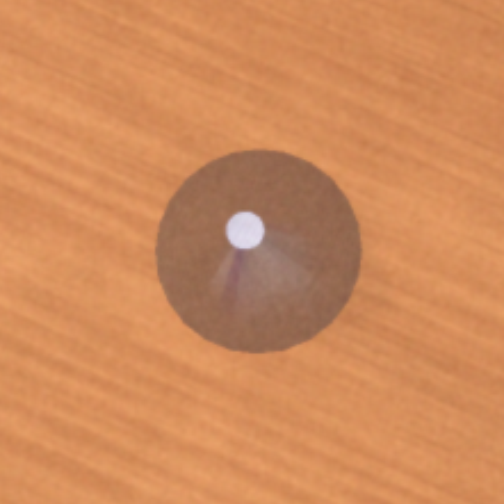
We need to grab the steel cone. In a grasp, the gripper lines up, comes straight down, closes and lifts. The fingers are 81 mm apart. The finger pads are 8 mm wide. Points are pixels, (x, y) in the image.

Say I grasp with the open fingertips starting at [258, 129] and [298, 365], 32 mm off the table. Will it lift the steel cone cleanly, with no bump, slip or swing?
No
